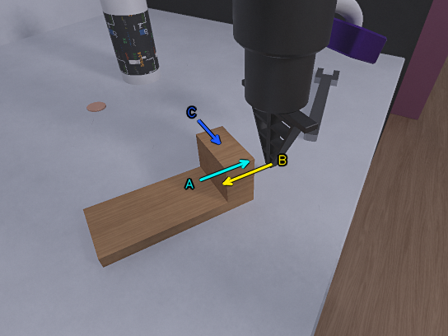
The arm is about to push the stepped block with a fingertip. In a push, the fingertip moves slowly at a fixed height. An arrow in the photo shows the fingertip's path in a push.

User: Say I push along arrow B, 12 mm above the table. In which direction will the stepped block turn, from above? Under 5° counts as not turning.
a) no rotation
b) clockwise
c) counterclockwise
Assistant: a
